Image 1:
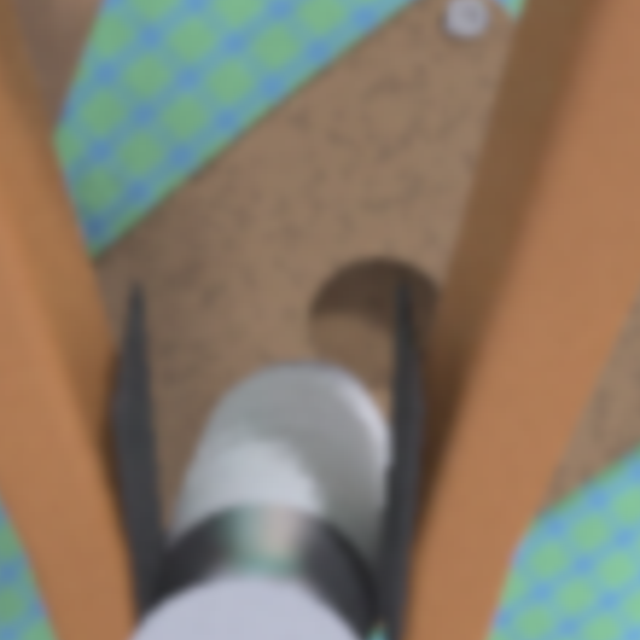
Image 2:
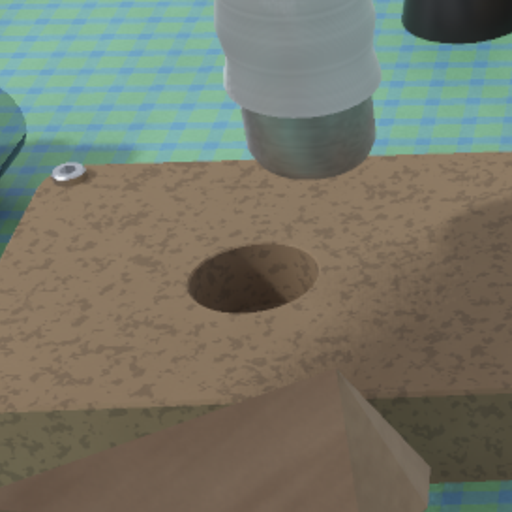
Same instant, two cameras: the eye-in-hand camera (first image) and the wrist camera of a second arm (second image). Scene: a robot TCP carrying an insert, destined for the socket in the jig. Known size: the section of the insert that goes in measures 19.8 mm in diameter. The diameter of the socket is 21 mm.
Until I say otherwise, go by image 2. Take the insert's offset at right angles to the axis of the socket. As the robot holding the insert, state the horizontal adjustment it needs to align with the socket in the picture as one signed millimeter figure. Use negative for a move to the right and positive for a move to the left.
+13.1 mm

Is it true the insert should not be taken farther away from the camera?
No

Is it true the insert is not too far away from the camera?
Yes

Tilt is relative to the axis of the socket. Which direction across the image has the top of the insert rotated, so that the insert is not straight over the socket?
Right

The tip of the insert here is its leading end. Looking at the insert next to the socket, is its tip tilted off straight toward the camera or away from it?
Its tip is tilted off away from the camera.

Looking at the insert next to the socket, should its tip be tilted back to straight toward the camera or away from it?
Its tip should be tilted back toward the camera.
